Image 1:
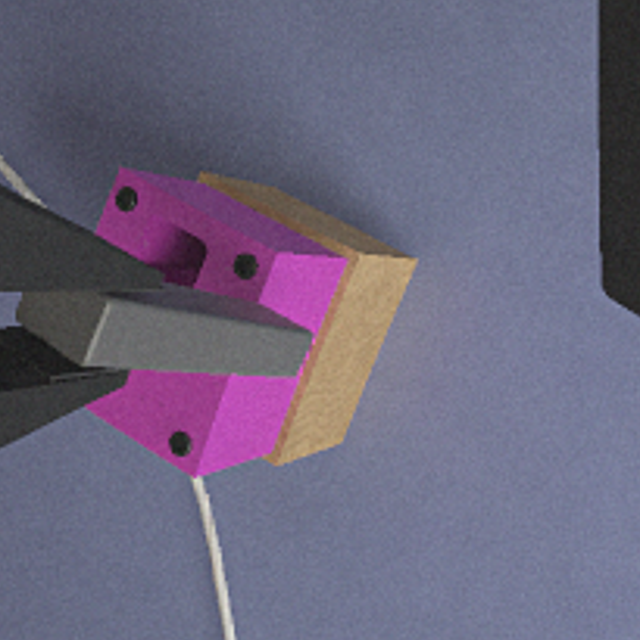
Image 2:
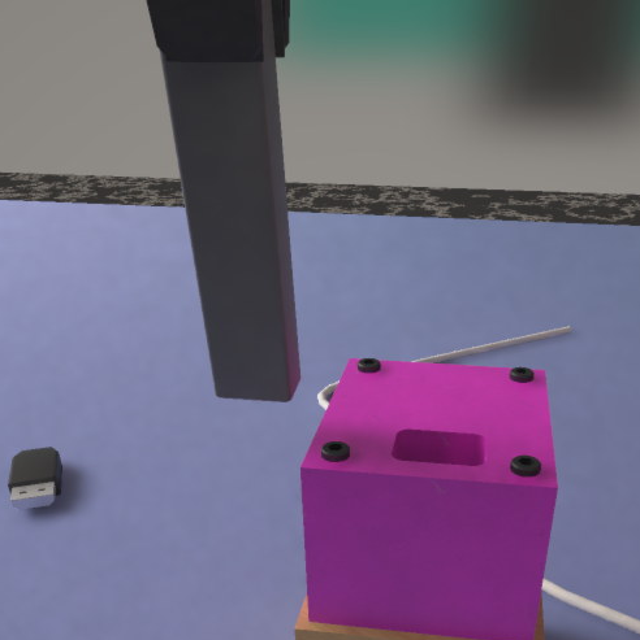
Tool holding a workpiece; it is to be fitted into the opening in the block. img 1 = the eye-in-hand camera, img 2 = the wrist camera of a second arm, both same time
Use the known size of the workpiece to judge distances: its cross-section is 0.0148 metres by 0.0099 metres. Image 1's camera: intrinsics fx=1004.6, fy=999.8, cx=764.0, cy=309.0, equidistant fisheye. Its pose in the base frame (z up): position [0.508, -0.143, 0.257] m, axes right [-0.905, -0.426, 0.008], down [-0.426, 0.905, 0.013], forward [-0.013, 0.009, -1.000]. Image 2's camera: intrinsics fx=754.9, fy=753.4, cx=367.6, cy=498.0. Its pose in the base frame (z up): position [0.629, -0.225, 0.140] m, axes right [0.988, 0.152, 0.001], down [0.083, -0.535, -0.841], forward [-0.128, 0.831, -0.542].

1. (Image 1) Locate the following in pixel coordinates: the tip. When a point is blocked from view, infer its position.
[275, 340]

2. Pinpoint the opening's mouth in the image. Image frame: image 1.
[169, 255]

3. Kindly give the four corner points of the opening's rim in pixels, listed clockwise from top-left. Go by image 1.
[151, 211], [210, 244], [189, 300], [130, 265]

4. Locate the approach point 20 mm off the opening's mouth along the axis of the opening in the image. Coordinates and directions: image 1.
[116, 251]

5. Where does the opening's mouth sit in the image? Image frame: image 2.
[439, 446]

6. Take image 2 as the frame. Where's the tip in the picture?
[259, 388]

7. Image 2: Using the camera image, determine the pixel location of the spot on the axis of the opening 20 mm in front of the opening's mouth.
[445, 346]

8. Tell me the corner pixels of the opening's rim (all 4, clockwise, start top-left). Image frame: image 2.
[397, 428], [487, 434], [485, 467], [389, 459]

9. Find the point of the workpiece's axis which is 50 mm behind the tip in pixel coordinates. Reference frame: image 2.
[224, 99]

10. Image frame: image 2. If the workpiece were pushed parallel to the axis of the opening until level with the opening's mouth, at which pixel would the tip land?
[262, 427]

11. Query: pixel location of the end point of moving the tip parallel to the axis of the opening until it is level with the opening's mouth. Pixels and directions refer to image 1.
[295, 338]

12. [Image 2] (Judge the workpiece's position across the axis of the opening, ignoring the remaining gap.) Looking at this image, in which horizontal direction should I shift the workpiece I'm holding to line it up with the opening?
To the right.

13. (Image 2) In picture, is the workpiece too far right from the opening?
No

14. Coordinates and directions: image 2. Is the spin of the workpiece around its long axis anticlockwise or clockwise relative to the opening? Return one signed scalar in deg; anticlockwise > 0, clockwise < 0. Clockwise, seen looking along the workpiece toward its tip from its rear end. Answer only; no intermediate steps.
0

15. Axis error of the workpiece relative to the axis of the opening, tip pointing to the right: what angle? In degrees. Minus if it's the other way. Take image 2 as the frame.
1

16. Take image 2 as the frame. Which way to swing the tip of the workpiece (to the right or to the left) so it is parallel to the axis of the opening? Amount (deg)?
left, 1°

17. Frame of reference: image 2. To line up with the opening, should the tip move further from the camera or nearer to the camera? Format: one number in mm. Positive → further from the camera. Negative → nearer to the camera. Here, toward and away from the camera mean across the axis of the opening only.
-8.7

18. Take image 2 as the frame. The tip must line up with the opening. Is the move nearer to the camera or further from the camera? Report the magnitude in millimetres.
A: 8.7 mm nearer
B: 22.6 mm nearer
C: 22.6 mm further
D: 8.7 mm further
A

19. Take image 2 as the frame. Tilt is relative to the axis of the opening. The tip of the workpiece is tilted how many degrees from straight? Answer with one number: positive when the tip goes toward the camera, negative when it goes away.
-6°

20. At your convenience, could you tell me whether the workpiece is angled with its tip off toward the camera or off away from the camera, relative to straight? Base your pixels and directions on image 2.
Away
